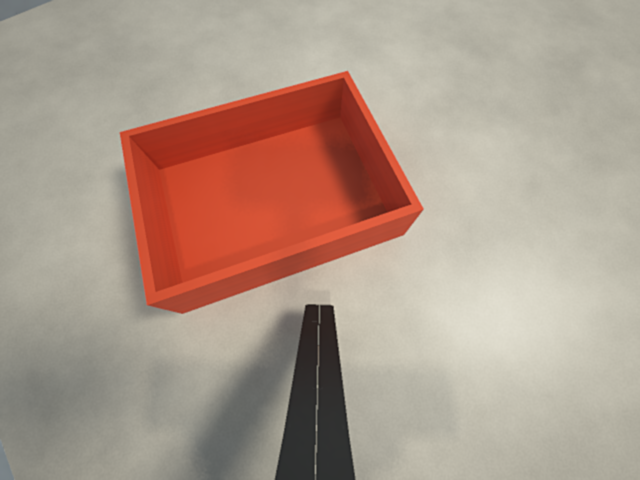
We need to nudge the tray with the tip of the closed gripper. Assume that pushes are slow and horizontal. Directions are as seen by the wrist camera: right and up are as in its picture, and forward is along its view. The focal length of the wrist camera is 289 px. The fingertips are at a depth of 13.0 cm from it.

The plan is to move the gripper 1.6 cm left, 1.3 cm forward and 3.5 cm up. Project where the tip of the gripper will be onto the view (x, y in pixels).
(286, 232)

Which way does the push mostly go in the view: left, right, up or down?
up

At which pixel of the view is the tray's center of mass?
(270, 191)

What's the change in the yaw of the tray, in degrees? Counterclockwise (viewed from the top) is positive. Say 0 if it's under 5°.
0

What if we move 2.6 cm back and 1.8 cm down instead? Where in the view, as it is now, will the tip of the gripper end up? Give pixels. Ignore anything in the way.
(319, 377)

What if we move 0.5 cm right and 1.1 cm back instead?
(331, 316)

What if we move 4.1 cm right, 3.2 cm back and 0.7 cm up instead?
(438, 313)
